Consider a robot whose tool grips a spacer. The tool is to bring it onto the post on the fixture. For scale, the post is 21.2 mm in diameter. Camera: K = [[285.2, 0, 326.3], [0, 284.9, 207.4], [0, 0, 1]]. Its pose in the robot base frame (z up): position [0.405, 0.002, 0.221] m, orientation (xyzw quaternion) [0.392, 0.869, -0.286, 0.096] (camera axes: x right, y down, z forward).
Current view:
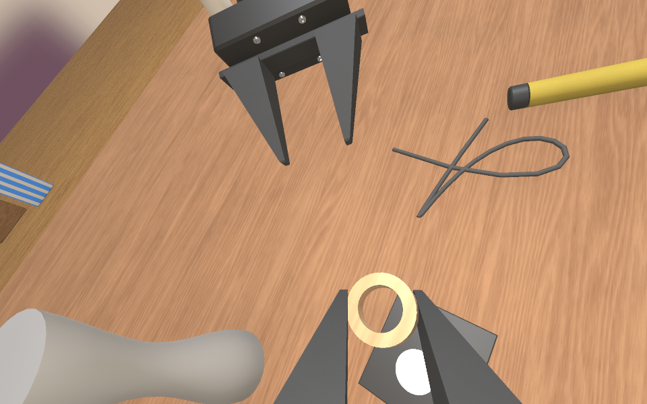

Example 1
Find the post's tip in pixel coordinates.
(415, 371)
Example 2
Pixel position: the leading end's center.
(383, 309)
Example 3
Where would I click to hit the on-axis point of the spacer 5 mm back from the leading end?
(381, 308)
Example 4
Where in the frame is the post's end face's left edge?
(395, 371)
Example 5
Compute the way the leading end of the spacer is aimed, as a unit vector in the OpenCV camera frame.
[0.40, 0.39, 0.83]
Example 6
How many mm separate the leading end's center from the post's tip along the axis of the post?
Can't tell exactly from nearly end-on: about 20 to 39 mm. A side view would help.
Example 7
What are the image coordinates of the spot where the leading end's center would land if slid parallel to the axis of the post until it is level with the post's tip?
(395, 316)
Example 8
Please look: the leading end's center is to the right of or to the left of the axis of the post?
Left
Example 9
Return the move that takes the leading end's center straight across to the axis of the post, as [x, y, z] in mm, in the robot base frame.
[13.2, 25.6, 0.0]
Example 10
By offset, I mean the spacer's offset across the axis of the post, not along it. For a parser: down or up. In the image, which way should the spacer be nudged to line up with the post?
down
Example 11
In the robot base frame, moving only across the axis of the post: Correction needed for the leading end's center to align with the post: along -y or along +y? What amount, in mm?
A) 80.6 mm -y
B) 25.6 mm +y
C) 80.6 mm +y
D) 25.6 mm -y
B
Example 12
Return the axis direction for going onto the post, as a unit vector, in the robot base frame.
[0.00, 0.00, -1.00]
